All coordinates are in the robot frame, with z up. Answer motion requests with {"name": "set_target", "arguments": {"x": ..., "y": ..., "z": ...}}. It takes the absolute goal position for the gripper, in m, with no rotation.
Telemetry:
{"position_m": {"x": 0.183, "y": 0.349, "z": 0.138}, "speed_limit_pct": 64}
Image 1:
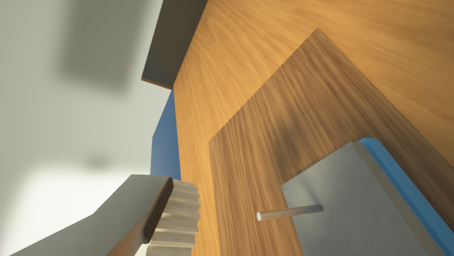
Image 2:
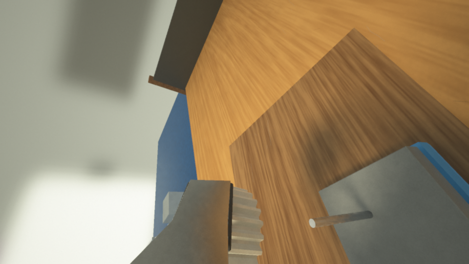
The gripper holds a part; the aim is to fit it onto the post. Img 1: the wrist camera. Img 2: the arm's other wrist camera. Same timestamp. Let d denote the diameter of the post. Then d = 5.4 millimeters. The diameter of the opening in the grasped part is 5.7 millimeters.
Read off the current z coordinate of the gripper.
0.138
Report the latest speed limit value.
64%
